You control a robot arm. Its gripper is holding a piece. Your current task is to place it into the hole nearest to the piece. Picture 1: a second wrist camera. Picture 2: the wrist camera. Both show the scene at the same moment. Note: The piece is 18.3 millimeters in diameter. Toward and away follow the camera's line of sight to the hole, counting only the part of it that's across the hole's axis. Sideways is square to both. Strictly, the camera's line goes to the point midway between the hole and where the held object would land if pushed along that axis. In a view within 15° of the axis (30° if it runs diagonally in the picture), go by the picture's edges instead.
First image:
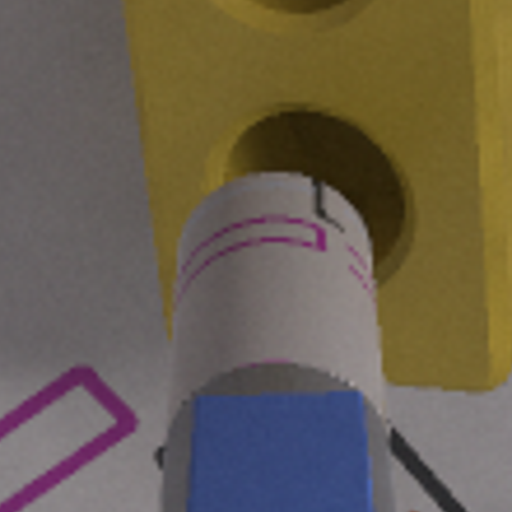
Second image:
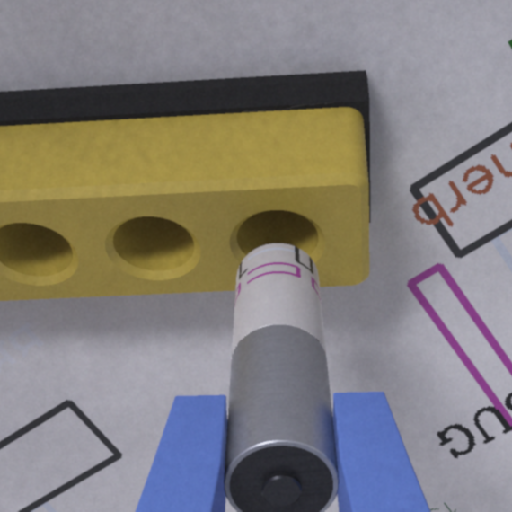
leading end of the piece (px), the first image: (274, 255)
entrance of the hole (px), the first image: (308, 204)
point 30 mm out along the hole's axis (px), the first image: (200, 357)
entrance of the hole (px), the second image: (277, 243)
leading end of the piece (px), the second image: (277, 278)
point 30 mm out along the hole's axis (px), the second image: (275, 349)
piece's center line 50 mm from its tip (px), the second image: (280, 424)
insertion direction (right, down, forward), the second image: [0.00, -0.74, 0.68]
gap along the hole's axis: 10.6 mm
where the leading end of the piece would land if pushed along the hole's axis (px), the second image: (278, 243)
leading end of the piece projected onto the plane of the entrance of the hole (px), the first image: (309, 205)

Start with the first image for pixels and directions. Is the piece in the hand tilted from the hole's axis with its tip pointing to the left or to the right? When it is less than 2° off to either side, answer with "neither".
left

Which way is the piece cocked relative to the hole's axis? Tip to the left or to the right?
left
